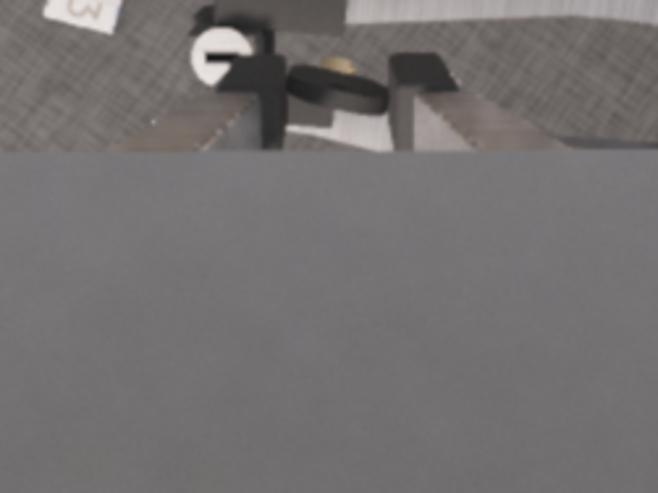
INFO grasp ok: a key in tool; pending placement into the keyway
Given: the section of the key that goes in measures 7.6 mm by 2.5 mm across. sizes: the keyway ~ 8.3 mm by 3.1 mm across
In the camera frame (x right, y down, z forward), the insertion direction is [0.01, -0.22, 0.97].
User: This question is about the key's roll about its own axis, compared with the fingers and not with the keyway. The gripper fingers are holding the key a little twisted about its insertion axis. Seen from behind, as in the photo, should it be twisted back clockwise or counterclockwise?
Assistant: Counterclockwise

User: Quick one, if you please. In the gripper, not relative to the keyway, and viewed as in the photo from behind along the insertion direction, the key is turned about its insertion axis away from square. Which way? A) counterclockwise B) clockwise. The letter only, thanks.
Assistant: B

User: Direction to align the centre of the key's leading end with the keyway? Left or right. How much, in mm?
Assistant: 26.4 mm left

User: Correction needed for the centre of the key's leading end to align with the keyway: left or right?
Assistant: Left

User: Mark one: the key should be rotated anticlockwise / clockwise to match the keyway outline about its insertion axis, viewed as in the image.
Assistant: anticlockwise

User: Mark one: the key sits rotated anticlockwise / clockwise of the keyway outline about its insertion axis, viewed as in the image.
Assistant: clockwise

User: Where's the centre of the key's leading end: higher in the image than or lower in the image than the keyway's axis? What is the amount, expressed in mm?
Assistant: 1.0 mm higher

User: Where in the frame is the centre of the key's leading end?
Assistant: (337, 63)

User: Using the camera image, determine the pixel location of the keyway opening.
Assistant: (222, 57)

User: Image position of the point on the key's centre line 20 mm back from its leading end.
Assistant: (337, 81)

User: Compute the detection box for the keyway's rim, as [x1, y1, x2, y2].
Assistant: [203, 51, 240, 64]

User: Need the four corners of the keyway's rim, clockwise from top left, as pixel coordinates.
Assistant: (203, 51), (240, 51), (240, 64), (204, 64)

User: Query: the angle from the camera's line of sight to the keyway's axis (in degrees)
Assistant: 12

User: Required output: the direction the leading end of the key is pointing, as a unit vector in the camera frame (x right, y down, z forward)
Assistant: [0.01, -0.22, 0.97]

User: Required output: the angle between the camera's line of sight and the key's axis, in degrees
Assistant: 10

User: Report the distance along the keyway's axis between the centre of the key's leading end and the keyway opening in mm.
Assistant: Unclear when looking along the axis: roughly 1 to 25 mm. A side view would settle it.

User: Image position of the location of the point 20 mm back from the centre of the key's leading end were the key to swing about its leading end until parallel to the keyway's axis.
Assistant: (337, 81)

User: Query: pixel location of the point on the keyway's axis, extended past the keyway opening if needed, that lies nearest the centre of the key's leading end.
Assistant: (216, 67)

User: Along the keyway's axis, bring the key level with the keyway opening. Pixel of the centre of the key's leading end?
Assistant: (337, 53)

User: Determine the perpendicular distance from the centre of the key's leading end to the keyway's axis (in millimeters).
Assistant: 26.4
